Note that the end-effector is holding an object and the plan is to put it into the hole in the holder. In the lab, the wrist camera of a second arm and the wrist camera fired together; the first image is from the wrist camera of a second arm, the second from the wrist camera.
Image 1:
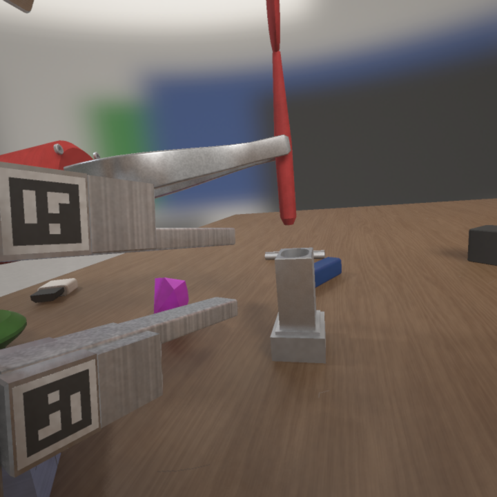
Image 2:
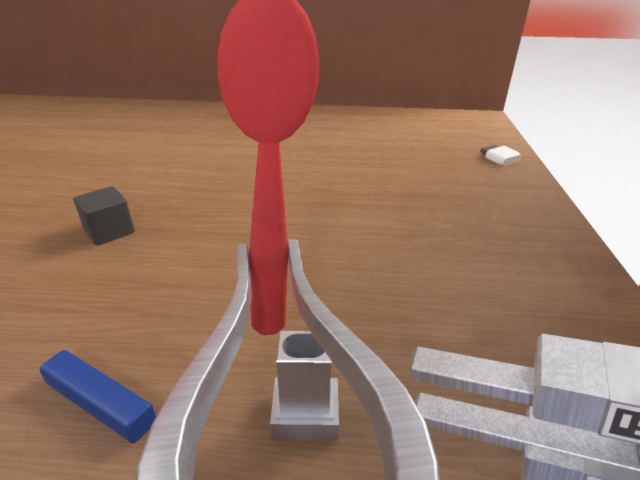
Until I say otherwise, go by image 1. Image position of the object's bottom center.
(288, 223)

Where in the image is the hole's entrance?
(294, 252)

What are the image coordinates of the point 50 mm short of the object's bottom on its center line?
(281, 124)

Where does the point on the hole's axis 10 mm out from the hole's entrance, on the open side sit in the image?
(293, 232)

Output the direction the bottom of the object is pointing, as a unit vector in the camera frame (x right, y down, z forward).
[0.10, 0.96, 0.25]

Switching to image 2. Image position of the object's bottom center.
(268, 330)

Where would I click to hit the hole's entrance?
(304, 345)

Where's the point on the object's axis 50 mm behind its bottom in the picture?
(268, 227)

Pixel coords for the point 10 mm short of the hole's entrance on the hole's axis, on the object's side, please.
(304, 328)

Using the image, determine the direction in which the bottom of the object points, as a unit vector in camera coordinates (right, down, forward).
[-0.07, 0.82, 0.57]

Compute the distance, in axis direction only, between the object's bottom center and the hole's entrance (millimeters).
13 mm

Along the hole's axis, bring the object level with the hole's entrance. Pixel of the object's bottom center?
(270, 351)

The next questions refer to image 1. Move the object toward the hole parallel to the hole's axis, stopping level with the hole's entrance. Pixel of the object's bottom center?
(290, 247)

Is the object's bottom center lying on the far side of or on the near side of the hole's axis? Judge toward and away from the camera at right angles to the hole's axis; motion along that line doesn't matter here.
Far side

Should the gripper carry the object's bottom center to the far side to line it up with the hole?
No

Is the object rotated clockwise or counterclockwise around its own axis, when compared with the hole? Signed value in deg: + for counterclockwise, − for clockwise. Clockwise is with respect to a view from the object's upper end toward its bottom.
9.3

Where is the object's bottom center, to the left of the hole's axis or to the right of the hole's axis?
Left

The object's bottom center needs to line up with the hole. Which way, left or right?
Right

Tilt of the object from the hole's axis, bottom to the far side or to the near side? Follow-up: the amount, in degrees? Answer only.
Far side, 3.4°

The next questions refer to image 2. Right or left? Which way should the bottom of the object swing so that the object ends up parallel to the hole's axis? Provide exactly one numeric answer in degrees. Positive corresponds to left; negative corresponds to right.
-3.4
